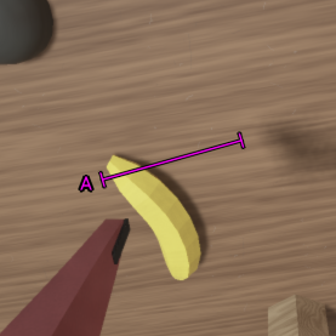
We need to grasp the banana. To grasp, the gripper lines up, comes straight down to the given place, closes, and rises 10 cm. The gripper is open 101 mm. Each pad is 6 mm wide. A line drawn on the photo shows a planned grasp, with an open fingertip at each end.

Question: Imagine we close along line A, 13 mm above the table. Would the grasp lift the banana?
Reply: No
